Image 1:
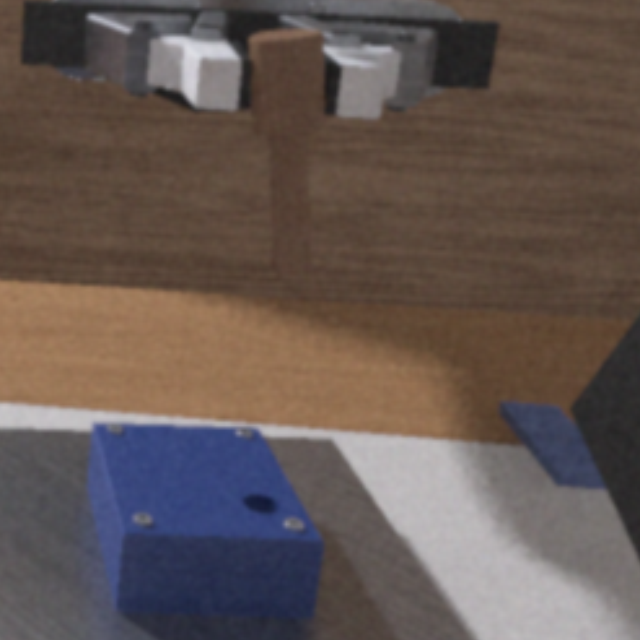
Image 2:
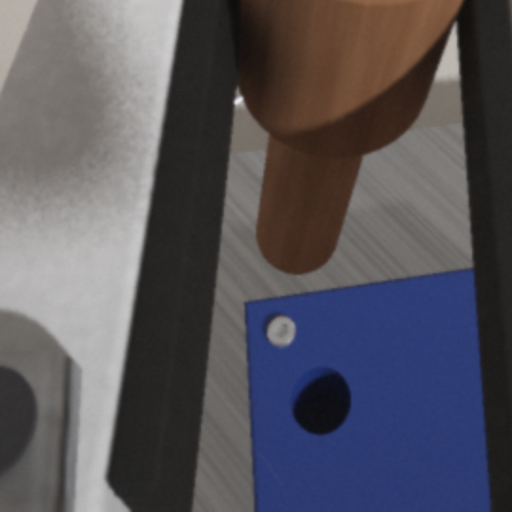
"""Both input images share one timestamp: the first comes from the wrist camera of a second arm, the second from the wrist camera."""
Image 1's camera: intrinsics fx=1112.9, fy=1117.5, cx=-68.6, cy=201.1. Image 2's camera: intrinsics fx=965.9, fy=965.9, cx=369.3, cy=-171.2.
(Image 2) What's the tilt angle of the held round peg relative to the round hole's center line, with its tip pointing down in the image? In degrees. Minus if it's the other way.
0
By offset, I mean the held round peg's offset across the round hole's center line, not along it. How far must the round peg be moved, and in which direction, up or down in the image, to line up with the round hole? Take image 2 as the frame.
1.1 mm down
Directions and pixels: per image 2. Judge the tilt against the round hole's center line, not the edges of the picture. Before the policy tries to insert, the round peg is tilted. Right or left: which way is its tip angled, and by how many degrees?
Left, 8 degrees
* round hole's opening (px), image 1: x=261, y=503
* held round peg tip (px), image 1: x=292, y=269
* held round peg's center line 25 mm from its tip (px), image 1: x=289, y=162
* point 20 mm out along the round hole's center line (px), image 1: x=270, y=429
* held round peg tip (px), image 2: x=297, y=231
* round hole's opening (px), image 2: x=321, y=400
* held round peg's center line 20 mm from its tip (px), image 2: x=317, y=141
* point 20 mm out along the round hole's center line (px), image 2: x=315, y=359
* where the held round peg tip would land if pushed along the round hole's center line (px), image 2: x=319, y=391
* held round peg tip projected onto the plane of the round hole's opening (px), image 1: x=262, y=506
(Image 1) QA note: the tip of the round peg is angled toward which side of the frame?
Right
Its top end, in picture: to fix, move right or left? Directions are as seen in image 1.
right
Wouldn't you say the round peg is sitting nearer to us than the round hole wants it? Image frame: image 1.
Yes
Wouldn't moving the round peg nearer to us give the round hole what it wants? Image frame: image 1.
No
